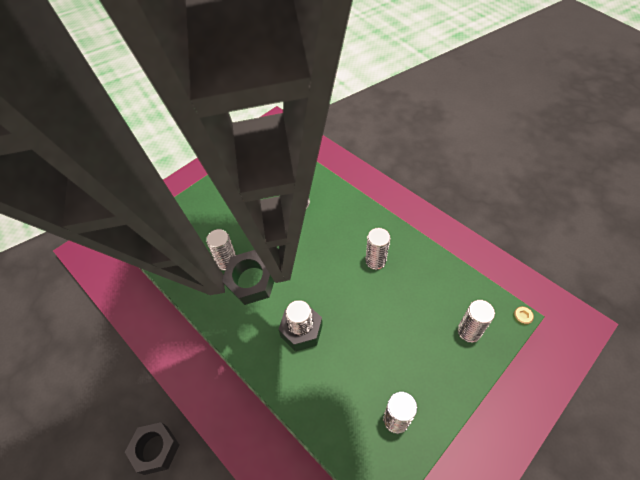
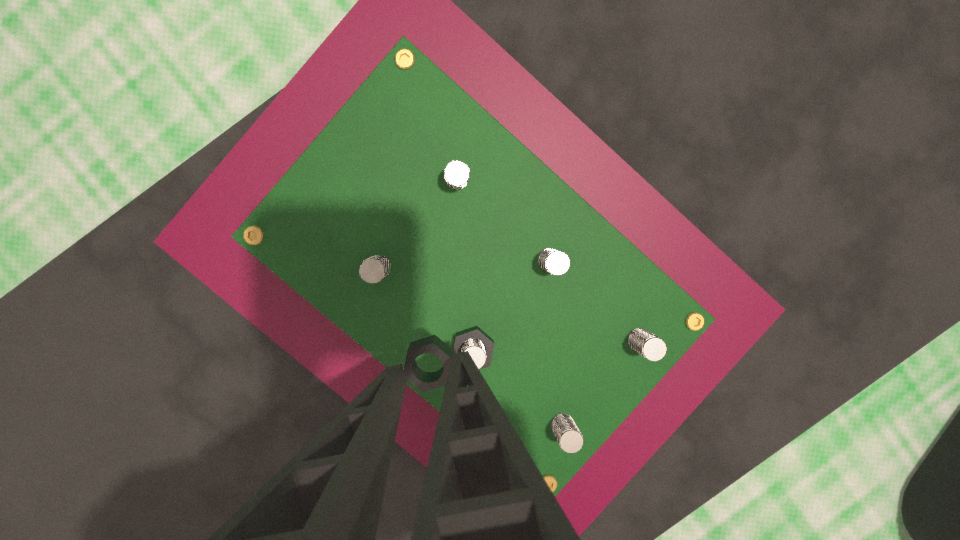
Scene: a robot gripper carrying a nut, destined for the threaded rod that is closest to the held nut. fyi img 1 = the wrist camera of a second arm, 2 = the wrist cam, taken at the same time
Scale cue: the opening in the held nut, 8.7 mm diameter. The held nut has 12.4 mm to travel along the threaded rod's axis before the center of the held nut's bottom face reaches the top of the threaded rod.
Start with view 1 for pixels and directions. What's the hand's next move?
Tilt the nut's tail end 5° right and 8° farther from the camera, pivoting on its leading end. Move the nut 11.1 mm right and 7.0 mm closer to the camera. Then slide it straight on.
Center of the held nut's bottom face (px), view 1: (252, 281)
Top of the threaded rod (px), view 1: (298, 311)
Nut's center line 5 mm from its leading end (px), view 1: (248, 275)
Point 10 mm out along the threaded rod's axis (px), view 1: (295, 296)
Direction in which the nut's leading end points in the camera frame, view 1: [0.08, 0.43, 0.90]
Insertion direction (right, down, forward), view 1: [0.03, 0.57, 0.82]
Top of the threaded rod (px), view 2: (473, 358)
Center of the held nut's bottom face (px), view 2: (430, 358)
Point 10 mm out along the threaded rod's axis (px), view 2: (474, 366)
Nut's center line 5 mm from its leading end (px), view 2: (428, 365)
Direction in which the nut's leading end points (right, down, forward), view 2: [0.00, -0.24, 0.97]
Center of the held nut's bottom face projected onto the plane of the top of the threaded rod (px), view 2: (432, 348)
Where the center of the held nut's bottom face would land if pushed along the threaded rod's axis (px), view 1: (258, 300)
